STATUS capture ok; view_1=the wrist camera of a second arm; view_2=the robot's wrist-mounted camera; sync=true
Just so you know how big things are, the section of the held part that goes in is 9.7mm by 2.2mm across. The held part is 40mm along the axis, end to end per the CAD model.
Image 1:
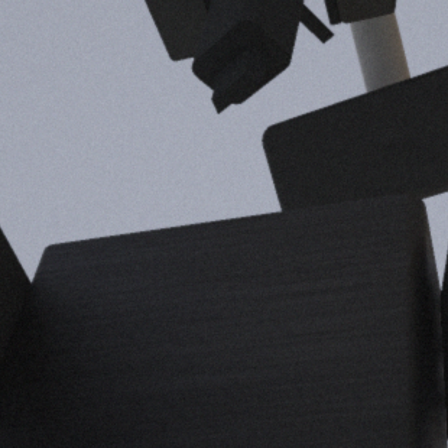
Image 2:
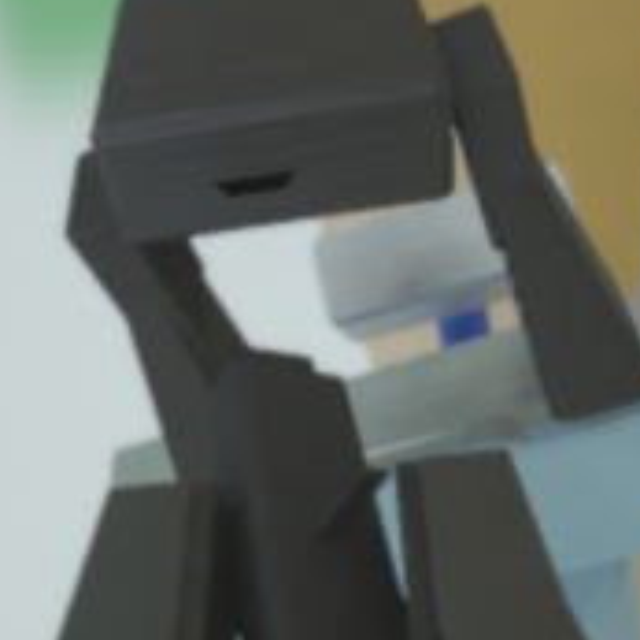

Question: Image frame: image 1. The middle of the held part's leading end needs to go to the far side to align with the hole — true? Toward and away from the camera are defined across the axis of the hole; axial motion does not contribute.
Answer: Yes

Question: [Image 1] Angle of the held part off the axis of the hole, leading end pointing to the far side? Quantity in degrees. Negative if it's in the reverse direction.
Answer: 8

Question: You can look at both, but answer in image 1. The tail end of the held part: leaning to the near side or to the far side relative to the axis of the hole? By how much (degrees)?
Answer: 8 degrees to the near side

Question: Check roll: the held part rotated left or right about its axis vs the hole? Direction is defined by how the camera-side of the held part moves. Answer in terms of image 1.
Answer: Left

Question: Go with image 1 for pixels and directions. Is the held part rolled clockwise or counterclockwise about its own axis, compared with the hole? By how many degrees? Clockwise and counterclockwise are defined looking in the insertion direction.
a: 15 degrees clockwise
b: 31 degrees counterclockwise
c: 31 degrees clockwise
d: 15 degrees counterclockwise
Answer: c

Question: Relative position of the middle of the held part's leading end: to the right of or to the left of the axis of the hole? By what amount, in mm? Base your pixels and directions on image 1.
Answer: 2 mm left

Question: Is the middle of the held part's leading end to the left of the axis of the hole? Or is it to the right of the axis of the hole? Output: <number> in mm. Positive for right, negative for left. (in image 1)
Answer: -2

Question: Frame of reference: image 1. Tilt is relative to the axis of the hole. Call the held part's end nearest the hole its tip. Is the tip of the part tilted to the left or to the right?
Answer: The tip is tilted to the left.
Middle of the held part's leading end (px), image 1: x=233, y=93
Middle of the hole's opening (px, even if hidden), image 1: x=218, y=258
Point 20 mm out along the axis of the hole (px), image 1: x=239, y=151
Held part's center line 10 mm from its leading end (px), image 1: x=246, y=43
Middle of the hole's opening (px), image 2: x=257, y=186
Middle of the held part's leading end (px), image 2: x=267, y=356
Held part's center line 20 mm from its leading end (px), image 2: x=299, y=511
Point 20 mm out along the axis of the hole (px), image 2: x=261, y=285
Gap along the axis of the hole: 27 mm
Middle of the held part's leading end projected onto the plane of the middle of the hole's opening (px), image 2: x=261, y=215
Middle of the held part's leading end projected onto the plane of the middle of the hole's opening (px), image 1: x=203, y=232

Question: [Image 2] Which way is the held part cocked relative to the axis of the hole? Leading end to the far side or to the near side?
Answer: Near side

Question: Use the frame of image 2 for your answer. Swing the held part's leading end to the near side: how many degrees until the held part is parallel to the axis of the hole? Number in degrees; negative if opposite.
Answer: -5
